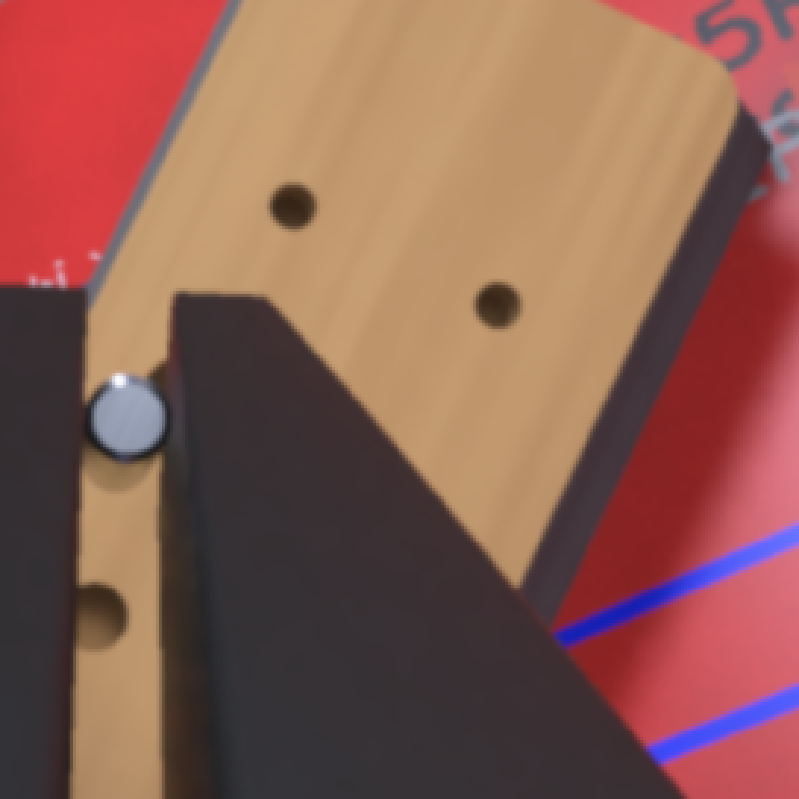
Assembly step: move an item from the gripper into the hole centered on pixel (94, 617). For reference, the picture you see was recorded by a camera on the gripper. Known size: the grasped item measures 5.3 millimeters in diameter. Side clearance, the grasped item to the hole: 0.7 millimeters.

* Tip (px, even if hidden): (116, 457)
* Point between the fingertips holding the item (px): (124, 395)
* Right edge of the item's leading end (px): (144, 457)
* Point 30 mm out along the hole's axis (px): (99, 618)
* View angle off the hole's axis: 1°
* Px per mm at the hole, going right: 10.5
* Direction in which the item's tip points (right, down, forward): [-0.03, 0.08, 1.00]
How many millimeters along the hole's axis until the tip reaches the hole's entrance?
Can't tell exactly when looking along the axis: probably 31 to 51 mm. A side view would help.
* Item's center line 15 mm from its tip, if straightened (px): (121, 439)
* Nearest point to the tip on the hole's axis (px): (102, 618)
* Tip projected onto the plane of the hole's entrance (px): (105, 491)
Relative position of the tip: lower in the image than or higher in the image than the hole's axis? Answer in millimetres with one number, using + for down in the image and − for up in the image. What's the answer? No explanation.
-12.0
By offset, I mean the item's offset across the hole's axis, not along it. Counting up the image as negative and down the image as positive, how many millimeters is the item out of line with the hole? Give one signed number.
-12.0 mm
